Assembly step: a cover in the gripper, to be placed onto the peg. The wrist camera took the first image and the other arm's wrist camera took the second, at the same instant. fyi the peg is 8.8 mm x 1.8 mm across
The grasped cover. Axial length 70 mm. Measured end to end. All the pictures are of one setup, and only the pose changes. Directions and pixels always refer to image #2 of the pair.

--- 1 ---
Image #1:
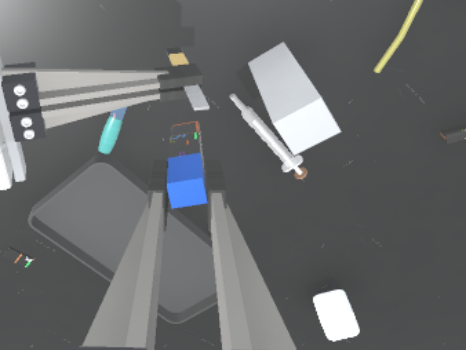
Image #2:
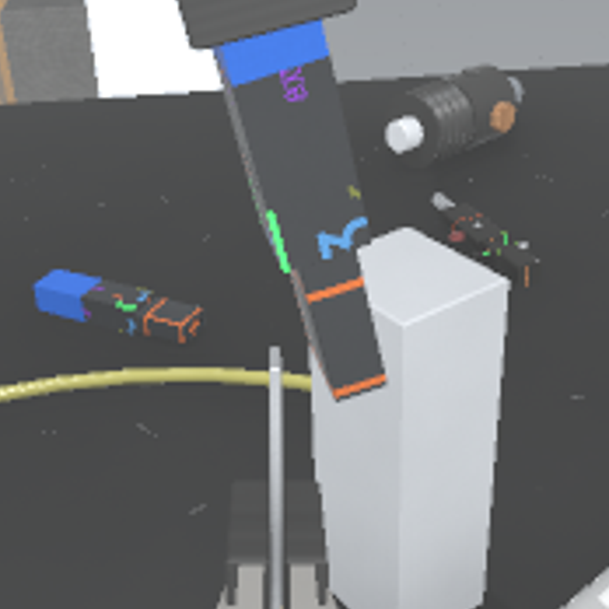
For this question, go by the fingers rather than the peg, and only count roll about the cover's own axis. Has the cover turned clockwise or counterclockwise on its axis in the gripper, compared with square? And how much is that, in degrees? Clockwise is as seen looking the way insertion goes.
counterclockwise, 10°
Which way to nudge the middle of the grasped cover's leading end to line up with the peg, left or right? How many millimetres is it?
left, 10.7 mm
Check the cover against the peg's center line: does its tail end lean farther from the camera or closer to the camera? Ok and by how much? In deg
closer, 13°
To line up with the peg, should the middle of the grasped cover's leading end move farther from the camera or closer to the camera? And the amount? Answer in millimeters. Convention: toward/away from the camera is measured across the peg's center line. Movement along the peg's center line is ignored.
farther, 8.6 mm
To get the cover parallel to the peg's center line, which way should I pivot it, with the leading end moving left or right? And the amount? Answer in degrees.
left, 13°
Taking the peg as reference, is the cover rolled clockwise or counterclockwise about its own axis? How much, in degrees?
counterclockwise, 10°
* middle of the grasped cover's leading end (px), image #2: (348, 366)
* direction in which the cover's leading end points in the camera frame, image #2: [0.25, 0.80, 0.55]

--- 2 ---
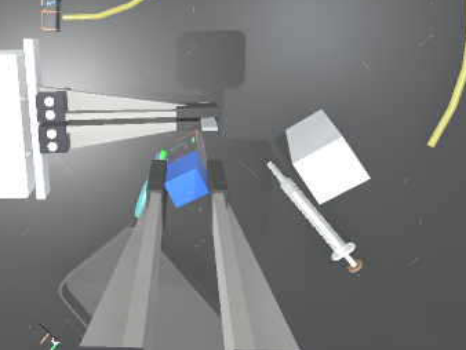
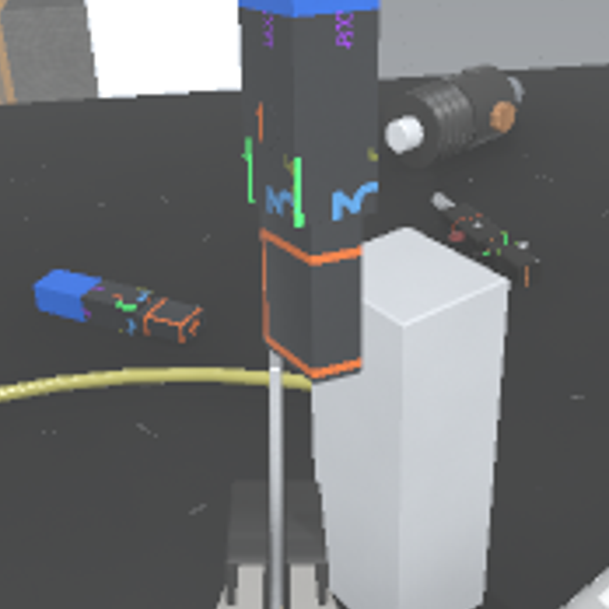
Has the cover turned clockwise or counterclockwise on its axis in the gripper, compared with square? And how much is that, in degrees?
counterclockwise, 27°
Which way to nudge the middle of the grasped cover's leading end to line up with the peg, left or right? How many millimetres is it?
left, 5.4 mm
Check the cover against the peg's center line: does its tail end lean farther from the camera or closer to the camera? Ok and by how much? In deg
closer, 2°
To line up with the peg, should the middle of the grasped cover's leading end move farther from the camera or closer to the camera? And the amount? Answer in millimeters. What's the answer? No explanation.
farther, 11.3 mm
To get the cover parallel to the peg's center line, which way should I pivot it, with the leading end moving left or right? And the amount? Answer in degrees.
left, 1°
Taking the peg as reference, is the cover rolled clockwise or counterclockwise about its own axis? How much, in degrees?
counterclockwise, 27°
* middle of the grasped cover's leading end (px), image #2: (312, 359)
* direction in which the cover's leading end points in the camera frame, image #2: [0.03, 0.92, 0.40]

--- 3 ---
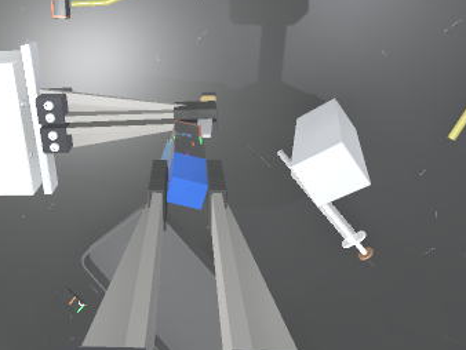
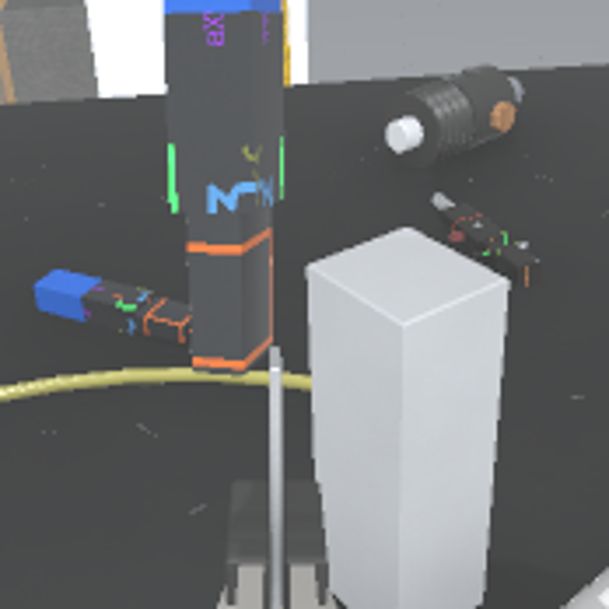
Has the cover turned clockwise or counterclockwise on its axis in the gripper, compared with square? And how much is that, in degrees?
clockwise, 15°
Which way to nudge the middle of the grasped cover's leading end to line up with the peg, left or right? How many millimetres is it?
right, 5.9 mm
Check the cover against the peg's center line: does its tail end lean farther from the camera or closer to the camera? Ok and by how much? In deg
farther, 6°
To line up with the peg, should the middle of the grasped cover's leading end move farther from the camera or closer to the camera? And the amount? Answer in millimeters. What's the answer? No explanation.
farther, 8.5 mm
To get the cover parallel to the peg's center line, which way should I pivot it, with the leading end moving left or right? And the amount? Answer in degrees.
0°
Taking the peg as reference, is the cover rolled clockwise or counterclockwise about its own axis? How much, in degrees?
clockwise, 16°
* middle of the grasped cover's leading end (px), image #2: (234, 359)
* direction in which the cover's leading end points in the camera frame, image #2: [0.02, 0.96, 0.28]
